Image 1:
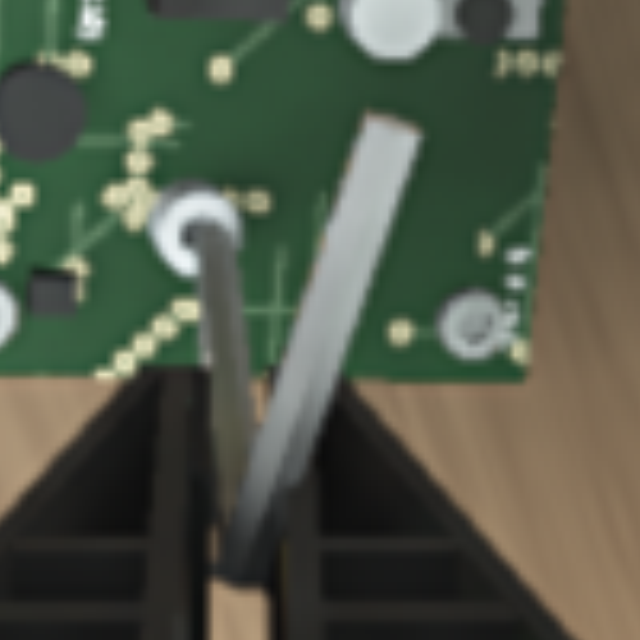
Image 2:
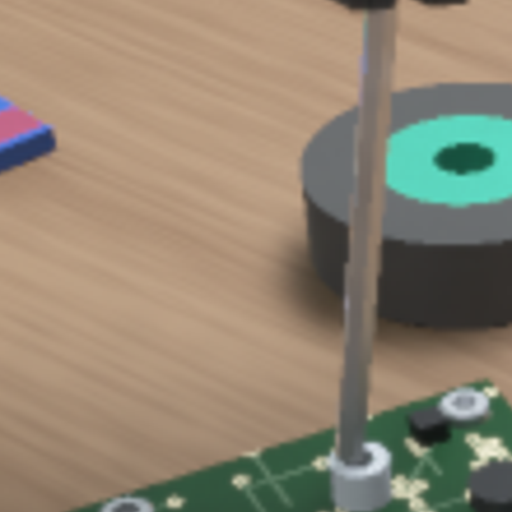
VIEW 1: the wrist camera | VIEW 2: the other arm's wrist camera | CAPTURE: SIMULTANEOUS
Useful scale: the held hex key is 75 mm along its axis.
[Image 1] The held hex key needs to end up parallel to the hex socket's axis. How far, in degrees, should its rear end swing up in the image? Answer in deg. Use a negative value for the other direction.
-1

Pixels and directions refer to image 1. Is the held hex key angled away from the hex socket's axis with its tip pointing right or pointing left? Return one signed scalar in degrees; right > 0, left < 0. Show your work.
Tip at (213, 240)
50 mm back along its center line: (232, 430)
If it were straight, that would be at (360, 441)
The difference has a component of 126.4 px left
At about 15.56 px/mm, that's 126.4 / 15.56 = 8.1 mm
Its rear end leans asin(8.1 / 50) = 9° that way, so its tip points right
So: 9

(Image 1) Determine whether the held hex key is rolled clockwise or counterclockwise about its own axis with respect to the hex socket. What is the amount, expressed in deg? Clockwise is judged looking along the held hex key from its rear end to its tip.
Unclear from this view: somewhere between 38° clockwise and 1° clockwise. A closer look or another angle would help.
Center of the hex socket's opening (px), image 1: (201, 235)
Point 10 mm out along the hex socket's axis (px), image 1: (225, 268)
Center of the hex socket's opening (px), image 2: (358, 459)
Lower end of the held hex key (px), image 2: (349, 457)
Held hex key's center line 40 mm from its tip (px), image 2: (373, 125)
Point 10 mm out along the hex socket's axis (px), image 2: (349, 385)
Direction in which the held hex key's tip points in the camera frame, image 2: [-0.16, 0.80, 0.57]
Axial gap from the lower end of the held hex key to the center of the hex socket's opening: 0.4 mm
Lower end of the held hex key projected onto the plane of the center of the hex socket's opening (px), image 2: (349, 460)
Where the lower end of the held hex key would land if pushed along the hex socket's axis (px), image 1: (212, 238)
